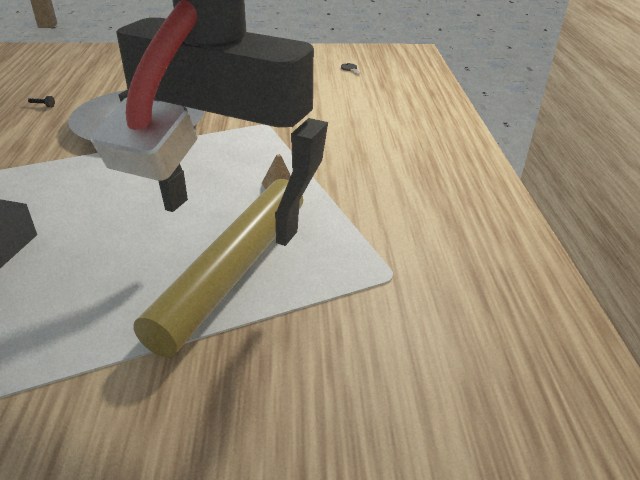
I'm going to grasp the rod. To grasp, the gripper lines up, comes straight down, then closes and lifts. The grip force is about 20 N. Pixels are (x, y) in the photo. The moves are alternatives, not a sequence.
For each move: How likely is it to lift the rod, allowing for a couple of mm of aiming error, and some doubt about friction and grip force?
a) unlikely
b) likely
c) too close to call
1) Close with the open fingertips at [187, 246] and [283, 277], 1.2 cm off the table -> b
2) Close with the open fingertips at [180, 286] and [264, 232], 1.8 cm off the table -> a
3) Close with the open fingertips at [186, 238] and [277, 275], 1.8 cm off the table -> b
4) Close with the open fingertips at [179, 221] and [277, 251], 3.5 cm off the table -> a
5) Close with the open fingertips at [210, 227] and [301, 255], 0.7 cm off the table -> b
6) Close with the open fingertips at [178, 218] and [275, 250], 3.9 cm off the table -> a
